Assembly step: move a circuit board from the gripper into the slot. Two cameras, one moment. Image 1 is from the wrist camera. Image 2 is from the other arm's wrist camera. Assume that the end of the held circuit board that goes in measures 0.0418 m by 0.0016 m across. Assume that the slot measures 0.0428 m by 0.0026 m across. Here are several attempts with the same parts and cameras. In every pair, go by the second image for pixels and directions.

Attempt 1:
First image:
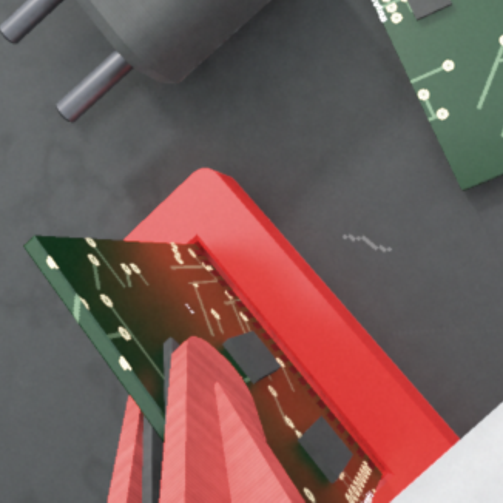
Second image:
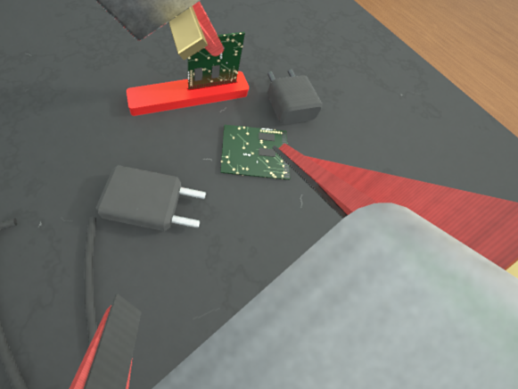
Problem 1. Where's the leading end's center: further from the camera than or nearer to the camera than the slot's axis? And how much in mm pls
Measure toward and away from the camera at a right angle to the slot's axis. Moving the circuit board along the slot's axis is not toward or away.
0.0 mm
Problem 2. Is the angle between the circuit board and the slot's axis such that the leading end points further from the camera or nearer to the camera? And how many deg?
0°
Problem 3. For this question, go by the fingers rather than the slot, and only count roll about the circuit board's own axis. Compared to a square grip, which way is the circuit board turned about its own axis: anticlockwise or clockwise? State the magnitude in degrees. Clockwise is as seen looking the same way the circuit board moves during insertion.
0°
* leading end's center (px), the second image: (212, 85)
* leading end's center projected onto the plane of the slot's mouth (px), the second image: (212, 85)

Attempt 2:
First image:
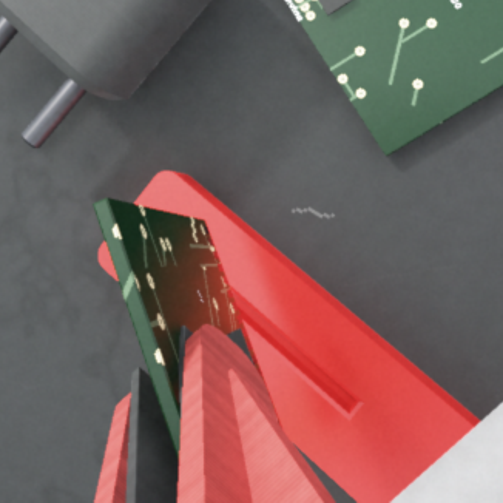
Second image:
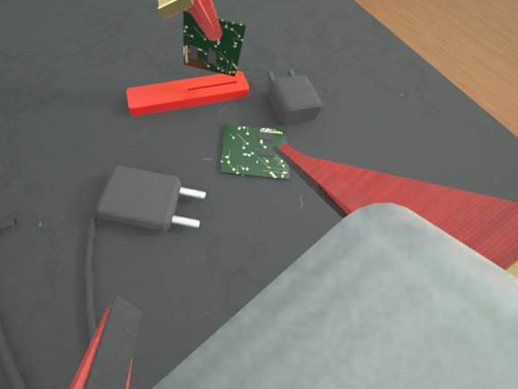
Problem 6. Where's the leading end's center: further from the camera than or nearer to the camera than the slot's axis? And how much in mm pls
nearer, 0.9 mm
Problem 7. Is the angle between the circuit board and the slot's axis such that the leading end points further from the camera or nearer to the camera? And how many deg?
further, 4°
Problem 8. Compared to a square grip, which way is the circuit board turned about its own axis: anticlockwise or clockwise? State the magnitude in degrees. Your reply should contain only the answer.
clockwise, 21°
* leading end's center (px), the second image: (209, 70)
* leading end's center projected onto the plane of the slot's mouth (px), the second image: (208, 85)

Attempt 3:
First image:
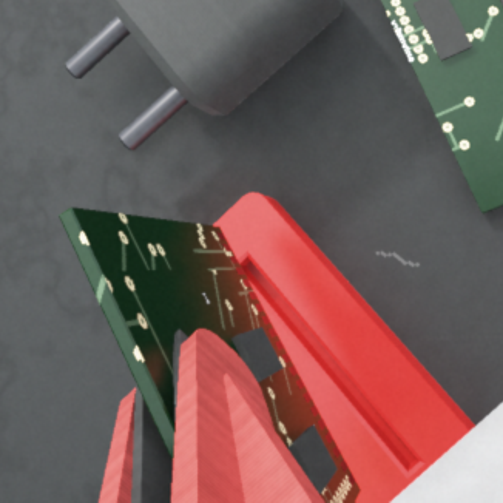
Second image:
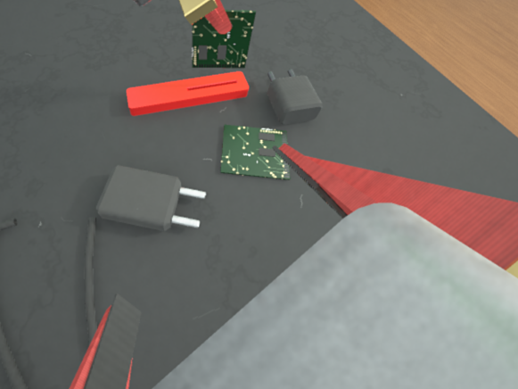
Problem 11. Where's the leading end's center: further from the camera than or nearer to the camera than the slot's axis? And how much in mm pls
further, 1.3 mm
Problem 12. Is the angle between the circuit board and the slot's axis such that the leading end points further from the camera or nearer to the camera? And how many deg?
0°
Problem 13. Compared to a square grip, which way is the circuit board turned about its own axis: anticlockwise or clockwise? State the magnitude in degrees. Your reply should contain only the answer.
clockwise, 12°
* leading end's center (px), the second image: (218, 67)
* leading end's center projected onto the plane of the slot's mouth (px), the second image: (216, 84)

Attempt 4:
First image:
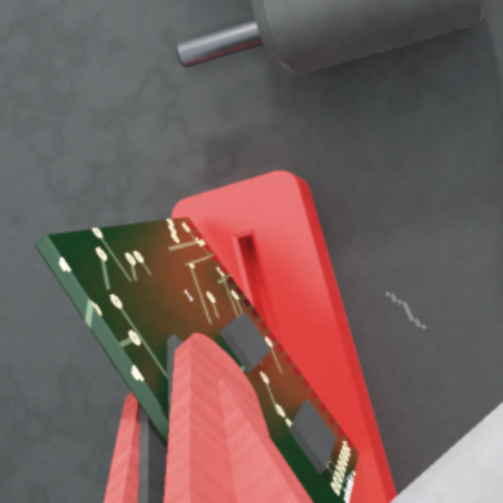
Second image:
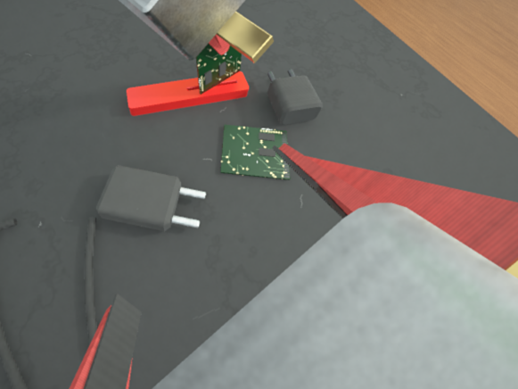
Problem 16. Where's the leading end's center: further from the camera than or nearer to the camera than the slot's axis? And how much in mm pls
further, 1.9 mm
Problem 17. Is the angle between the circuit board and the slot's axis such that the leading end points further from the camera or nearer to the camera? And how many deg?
further, 4°
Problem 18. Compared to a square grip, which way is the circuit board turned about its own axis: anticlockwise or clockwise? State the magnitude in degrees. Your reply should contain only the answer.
clockwise, 5°
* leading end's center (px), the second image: (220, 82)
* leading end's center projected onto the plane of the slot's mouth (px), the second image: (220, 84)
